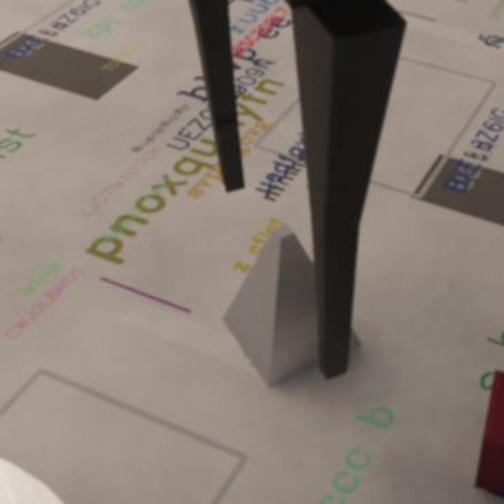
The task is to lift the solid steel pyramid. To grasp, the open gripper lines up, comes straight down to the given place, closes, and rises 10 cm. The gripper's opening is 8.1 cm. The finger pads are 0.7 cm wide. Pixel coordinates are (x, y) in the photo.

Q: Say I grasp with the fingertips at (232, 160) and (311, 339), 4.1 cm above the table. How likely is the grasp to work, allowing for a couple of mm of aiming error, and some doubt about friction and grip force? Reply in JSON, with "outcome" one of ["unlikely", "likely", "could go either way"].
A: {"outcome": "could go either way"}
